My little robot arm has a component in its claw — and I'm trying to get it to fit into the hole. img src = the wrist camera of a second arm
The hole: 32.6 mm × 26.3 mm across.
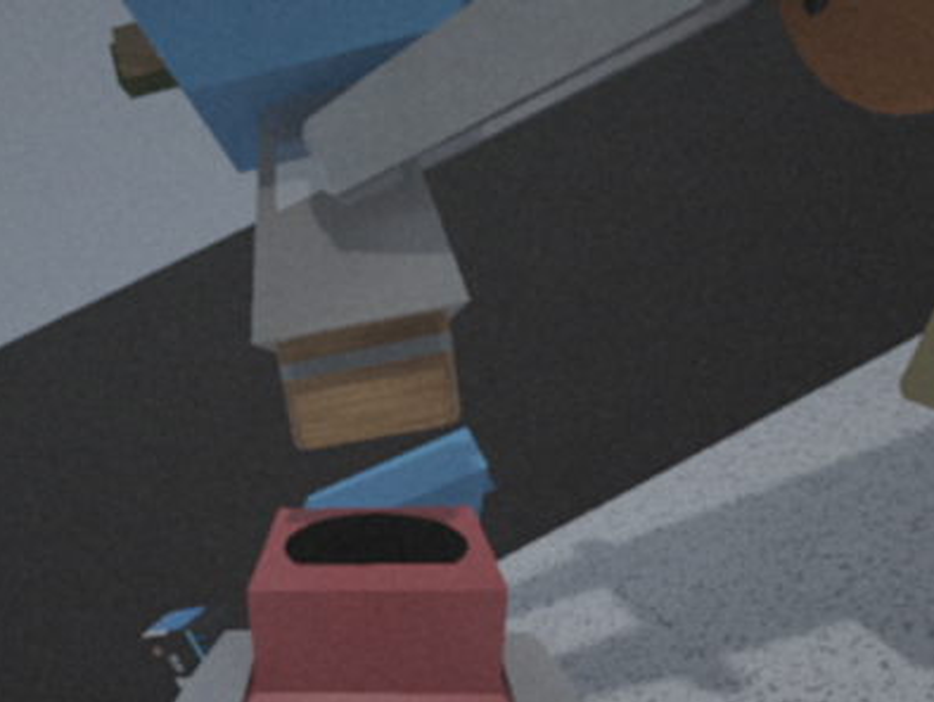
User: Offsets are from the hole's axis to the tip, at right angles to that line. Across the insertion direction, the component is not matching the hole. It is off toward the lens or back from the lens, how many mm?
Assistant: Back from the lens, 6.8 mm.

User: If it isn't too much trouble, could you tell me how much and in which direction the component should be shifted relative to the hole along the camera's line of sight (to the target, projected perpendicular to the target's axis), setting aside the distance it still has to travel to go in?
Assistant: 6.8 mm toward the camera

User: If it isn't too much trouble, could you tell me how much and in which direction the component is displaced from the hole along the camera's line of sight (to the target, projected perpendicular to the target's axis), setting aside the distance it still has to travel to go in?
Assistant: 6.8 mm away from the camera

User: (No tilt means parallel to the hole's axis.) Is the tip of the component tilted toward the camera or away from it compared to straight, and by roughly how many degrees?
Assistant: Toward the camera, 8°

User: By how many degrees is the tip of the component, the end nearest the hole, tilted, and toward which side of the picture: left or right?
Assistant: 9° to the right
